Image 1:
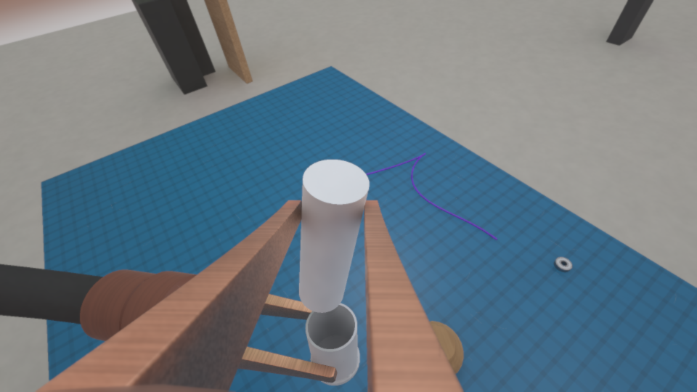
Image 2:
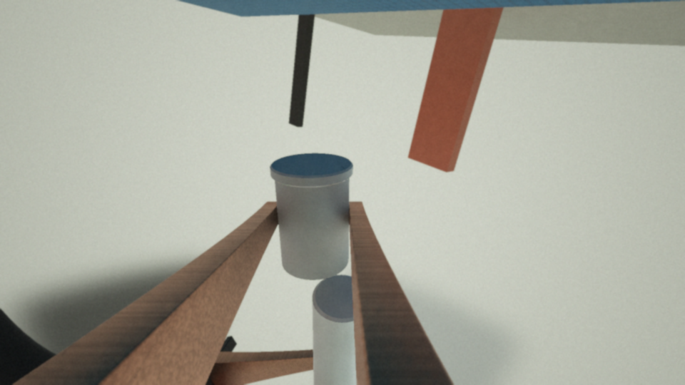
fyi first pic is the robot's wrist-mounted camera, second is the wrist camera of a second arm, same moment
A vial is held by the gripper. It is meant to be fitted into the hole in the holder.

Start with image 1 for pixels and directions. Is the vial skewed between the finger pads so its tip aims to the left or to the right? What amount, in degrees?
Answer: 8.9° left

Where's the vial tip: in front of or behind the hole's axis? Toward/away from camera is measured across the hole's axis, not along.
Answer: Behind

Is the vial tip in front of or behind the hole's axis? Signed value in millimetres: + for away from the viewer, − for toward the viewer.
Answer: 16
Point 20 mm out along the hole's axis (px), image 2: (316, 291)

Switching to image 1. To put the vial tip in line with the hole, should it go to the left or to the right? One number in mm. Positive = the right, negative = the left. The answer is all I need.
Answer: 3

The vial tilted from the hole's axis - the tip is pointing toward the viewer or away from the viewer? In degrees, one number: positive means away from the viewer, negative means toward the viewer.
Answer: 6.1

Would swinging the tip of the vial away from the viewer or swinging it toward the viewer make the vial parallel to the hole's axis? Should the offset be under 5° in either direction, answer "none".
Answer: Toward
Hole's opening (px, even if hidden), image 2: (315, 258)
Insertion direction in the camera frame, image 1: [0.03, 0.77, 0.64]
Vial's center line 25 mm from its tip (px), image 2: (339, 327)
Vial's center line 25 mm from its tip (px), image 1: (324, 270)
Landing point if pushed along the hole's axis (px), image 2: (341, 270)

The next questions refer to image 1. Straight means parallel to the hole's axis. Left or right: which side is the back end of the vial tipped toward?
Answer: Right

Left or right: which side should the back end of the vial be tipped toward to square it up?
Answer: Left
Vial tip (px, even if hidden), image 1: (321, 291)
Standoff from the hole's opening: 14 mm
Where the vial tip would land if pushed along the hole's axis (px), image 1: (323, 304)
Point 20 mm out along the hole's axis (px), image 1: (329, 308)
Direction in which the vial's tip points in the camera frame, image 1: [-0.13, 0.71, 0.69]
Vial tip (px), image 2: (341, 295)
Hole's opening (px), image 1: (331, 325)

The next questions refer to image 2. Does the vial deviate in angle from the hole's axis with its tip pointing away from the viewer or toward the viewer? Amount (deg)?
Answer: 9.8° toward
